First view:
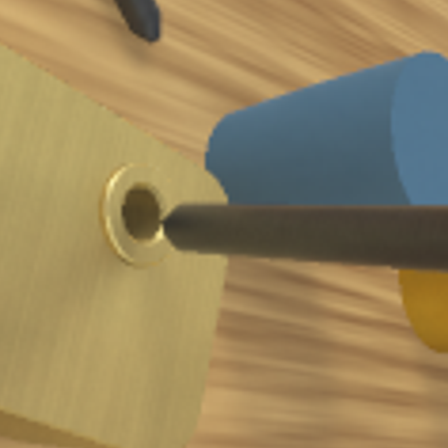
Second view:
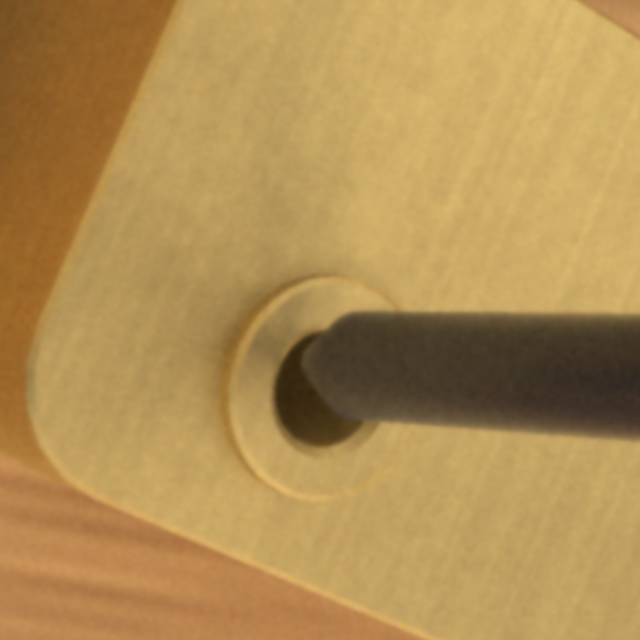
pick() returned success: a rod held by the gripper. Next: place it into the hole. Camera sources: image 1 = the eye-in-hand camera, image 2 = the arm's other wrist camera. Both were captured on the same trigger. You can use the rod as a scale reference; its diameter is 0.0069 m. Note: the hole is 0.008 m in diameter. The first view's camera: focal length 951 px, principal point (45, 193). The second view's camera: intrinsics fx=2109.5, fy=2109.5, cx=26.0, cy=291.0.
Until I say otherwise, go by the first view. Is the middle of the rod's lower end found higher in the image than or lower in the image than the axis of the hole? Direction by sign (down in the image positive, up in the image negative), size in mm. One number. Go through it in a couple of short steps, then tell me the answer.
Leading end at (167, 226), hole at (145, 214)
Gap along the axis ≈ 1.8 mm
Pushed straight in, it lands at (158, 227)
Its miss has a component of 15.5 px down in the image
Scale that way ≈ 6.97 px/mm
Offset = 15.5 / 6.97 = 2.2 mm
=> 2.2
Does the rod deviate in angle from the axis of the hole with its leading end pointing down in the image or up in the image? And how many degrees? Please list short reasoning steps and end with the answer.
Leading end at (167, 226)
30 mm back along its center line: (331, 234)
If it were straight, that would be at (351, 204)
The difference has a component of 26.6 px down in the image
At about 8.53 px/mm, that's 26.6 / 8.53 = 3.1 mm
Its back end leans asin(3.1 / 30) = 6° that way, so its leading end points up in the image
=> Up, 6°
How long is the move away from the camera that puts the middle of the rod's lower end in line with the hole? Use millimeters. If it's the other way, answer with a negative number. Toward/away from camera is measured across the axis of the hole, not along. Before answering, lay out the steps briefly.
The first view: leading end at (167, 226), hole at (145, 214)
The second view: leading end at (316, 363), hole at (331, 389)
Let g be the gap along the axis, d the offset away from the first view's camera, and s the offset downward in the first view
s ≈ 2.2 mm
In the first view it looks 2.8 mm out along the axis: 0.72 g + 0.7 d - 0.01 s = 2.8
In the second view it looks -1.4 mm out along the axis: 0.55 g - 0.79 d - 0.27 s = -1.4
Solving: g = 1.7 mm, d = 2.2 mm
=> -2.2
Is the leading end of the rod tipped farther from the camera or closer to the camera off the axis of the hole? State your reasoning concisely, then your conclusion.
Leading end at (167, 226)
30 mm back along its center line: (331, 234)
If it were straight, that would be at (351, 204)
The difference has a component of 20.6 px closer to the camera
At about 4.86 px/mm, that's 20.6 / 4.86 = 4.2 mm
Its back end leans asin(4.2 / 30) = 8° that way, so its leading end points farther from the camera
=> Farther
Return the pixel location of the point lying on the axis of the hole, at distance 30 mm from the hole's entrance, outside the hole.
(325, 188)
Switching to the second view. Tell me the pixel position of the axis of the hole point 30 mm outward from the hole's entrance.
(634, 477)
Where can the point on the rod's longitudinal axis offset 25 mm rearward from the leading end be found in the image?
(610, 376)
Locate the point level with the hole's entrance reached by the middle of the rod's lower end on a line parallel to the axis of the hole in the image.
(301, 359)
